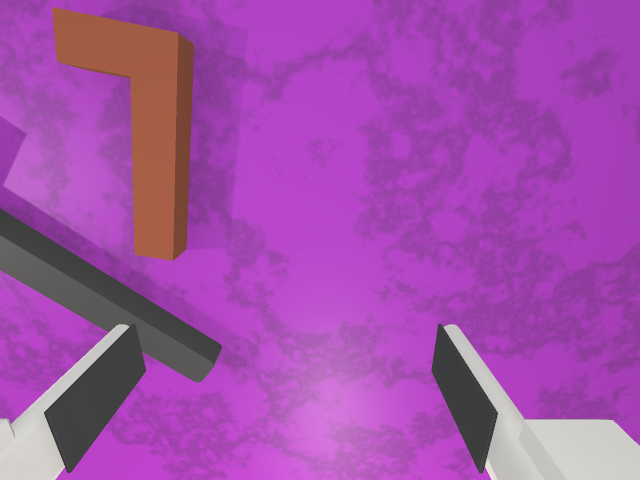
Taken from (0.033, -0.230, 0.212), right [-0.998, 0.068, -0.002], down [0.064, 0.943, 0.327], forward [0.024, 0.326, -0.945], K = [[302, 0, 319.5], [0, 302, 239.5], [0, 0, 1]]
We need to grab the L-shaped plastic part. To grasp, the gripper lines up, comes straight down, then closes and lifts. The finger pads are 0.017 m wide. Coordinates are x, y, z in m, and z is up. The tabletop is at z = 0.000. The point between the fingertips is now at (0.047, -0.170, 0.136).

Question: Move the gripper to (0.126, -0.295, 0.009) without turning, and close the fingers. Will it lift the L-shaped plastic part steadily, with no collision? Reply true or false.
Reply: false

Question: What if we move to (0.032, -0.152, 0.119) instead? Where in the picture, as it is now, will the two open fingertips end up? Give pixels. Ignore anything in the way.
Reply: (220, 354) and (458, 354)

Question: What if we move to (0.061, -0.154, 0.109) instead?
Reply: (155, 337) and (375, 338)
